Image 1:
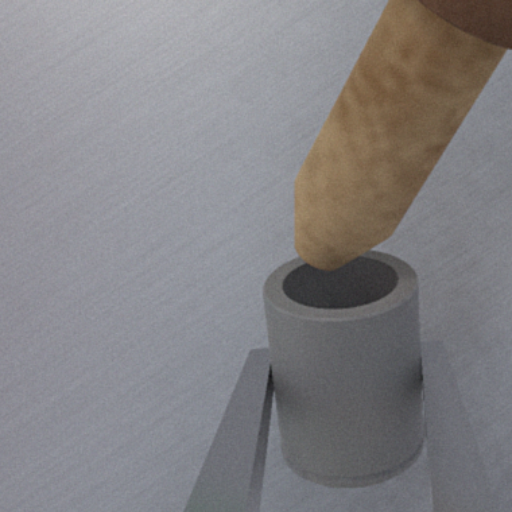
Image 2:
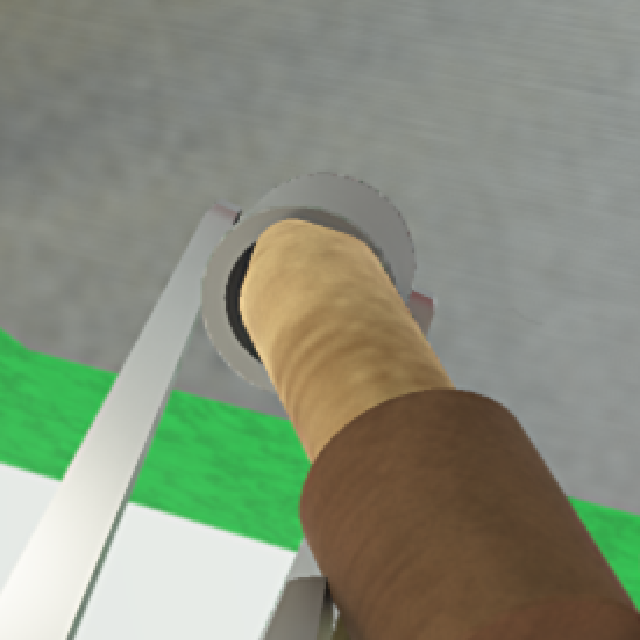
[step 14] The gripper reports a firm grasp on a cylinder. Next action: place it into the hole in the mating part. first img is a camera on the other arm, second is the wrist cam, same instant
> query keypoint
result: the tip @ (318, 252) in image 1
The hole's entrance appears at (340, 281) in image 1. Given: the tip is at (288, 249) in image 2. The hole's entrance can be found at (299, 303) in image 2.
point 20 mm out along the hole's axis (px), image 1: (332, 177)
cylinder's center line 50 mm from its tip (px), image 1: (448, 24)
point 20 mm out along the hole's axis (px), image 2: (280, 333)
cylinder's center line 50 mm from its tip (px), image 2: (402, 460)
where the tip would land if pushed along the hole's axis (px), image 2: (291, 246)
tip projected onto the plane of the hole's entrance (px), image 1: (319, 265)
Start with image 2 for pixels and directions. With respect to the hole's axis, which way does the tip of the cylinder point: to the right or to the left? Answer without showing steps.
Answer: left
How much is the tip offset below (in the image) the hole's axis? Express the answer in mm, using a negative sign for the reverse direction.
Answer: -8.2
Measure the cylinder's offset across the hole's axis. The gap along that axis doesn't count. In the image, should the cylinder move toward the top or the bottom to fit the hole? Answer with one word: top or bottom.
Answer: bottom
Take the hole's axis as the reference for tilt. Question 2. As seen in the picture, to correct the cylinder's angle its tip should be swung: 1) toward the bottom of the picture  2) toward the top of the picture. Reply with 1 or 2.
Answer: 1
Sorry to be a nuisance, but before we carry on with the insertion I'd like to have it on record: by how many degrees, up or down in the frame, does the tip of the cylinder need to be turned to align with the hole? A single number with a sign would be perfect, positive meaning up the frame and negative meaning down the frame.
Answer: -22°
